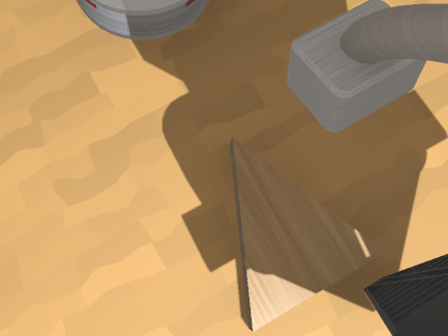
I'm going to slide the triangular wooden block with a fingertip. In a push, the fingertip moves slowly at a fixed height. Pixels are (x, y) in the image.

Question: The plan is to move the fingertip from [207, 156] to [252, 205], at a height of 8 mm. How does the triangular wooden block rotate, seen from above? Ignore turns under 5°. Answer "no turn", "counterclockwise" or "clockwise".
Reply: clockwise
